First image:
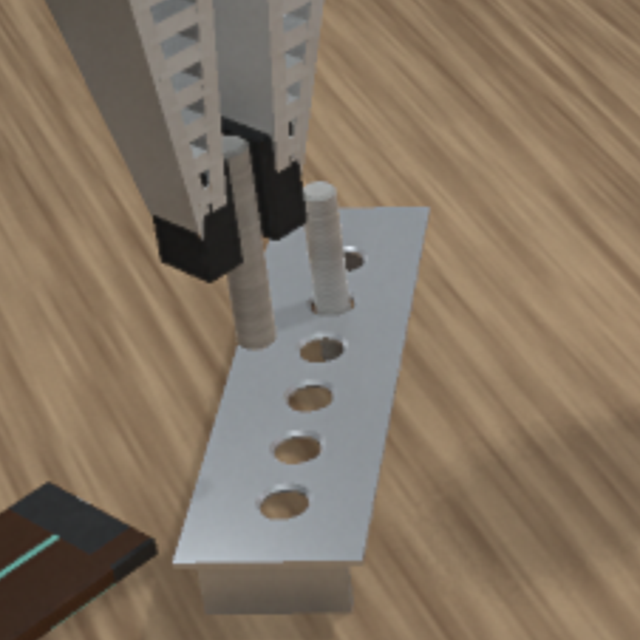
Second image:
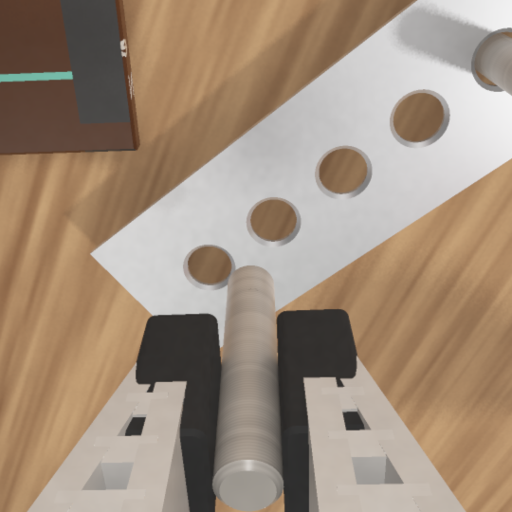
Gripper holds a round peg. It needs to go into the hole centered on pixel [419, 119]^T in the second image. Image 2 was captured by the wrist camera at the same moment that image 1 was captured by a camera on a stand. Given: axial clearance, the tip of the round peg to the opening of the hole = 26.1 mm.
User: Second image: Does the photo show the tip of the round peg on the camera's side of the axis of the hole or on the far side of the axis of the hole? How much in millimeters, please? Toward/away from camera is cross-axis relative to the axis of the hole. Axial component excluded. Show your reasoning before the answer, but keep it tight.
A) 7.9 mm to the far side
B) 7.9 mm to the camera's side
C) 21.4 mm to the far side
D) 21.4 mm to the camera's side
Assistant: The second image: tip at (250, 283), hole at (419, 119)
The first image: tip at (257, 341), hole at (321, 347)
Let g be the gap along the axis, d the offset away from the second image's camera, and s the offset to the right in the second image
s ≈ -34.0 mm
In the second image it looks 3.9 mm out along the axis: 0.36 g + 0.86 d + 0.36 s = 3.9
In the first image it looks 2.7 mm out along the axis: 0.82 g - 0.3 d + 0.48 s = 2.7
Solving: g = 26.1 mm, d = 7.9 mm
Answer: A

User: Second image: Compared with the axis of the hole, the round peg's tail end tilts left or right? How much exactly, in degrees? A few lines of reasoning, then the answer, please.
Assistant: Tip at (250, 283)
30 mm back along its center line: (249, 413)
If it were straight, that would be at (249, 413)
The difference has a component of 0.0 px right
At about 8.42 px/mm, that's 0.0 / 8.42 = 0.0 mm
Its tail end leans asin(0.0 / 30) = 0° that way
Answer: 0°

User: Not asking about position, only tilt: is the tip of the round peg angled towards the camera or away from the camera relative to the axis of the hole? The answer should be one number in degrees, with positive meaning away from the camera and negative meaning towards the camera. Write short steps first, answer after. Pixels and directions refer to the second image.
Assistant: If it were straight, the round peg would be seen about 30° from end-on
It's seen about 30° from end-on
Its tail end leans 30 - 30 = 0°
Answer: 0
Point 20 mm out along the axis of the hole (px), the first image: (310, 264)
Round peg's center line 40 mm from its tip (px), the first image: (227, 151)
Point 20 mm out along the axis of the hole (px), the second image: (449, 157)
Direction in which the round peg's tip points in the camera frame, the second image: [0.03, -0.48, 0.88]
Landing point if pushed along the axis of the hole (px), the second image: (251, 214)
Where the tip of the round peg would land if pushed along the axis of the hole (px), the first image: (274, 454)

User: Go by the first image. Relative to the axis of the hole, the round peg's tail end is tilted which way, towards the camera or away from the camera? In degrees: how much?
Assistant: 0°
